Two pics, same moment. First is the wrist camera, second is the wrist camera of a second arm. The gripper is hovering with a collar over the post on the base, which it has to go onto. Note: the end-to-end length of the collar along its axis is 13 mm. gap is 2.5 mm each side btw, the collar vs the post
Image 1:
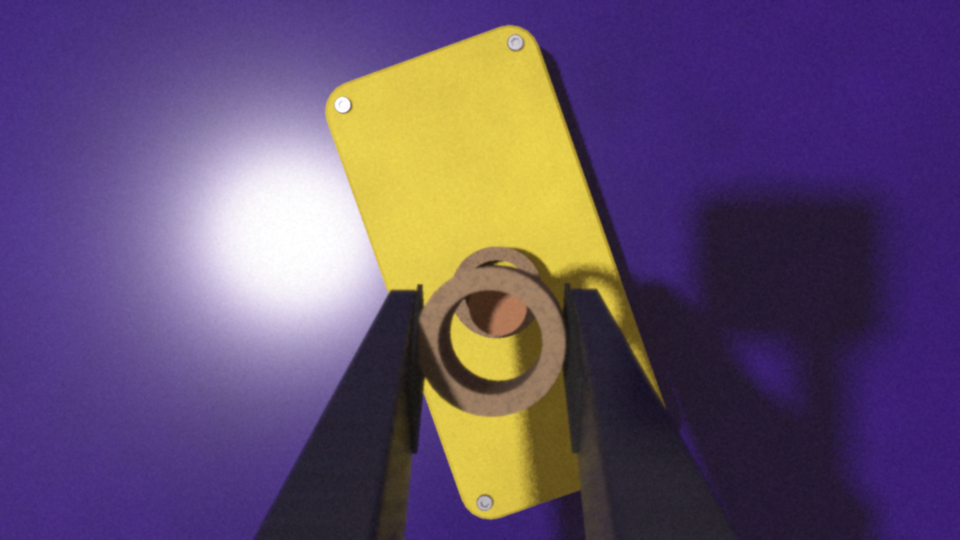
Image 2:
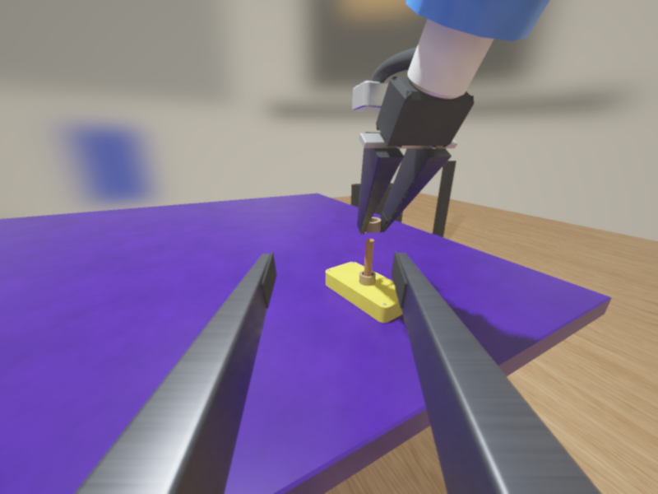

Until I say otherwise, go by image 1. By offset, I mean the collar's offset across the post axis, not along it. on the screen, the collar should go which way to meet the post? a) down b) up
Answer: b

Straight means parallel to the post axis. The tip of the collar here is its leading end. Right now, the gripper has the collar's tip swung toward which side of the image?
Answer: Right
